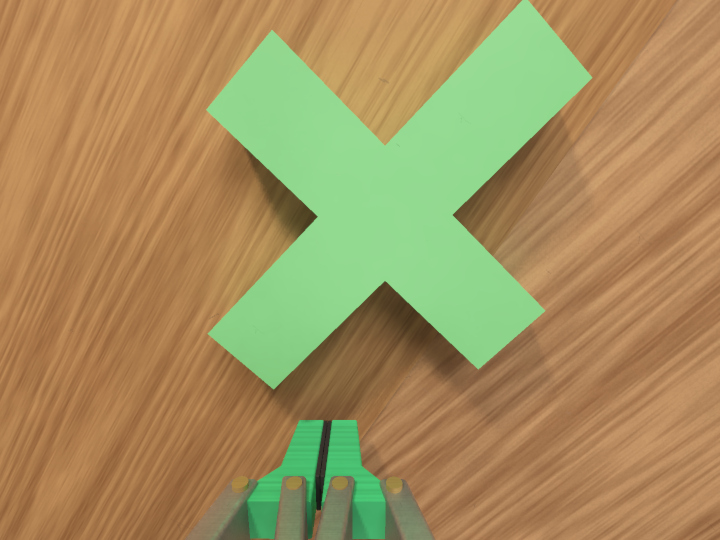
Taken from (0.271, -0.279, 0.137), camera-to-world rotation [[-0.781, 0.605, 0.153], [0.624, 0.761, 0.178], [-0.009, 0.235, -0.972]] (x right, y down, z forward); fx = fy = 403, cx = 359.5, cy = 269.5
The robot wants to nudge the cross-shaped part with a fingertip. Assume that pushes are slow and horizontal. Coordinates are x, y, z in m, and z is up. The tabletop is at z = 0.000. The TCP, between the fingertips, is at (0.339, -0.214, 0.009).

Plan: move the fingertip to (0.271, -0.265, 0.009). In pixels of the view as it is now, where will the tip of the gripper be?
(388, 208)

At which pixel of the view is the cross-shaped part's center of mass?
(383, 212)

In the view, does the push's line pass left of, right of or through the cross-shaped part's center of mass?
Through it

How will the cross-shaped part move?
It slides along with almost no turn.
